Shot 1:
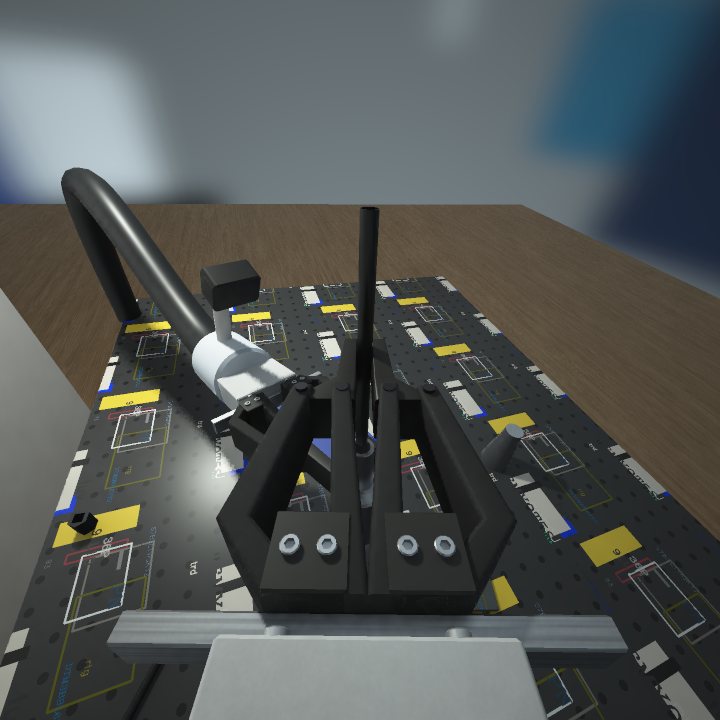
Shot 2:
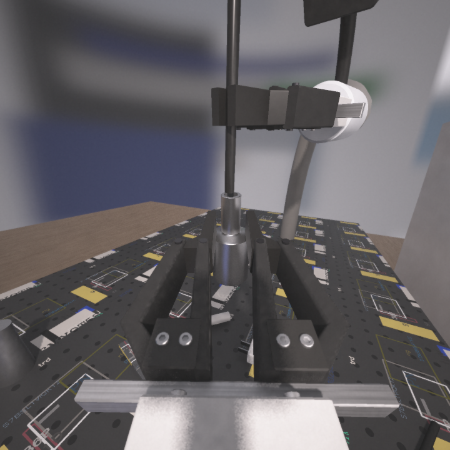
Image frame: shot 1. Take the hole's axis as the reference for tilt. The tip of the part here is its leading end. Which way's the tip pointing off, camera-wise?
Away from the camera.
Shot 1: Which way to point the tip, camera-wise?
Toward the camera.
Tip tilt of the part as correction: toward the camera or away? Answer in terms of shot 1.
As correction, the tip should be tilted 2.5° toward the camera.
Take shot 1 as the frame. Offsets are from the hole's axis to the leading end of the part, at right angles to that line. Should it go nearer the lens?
Yes
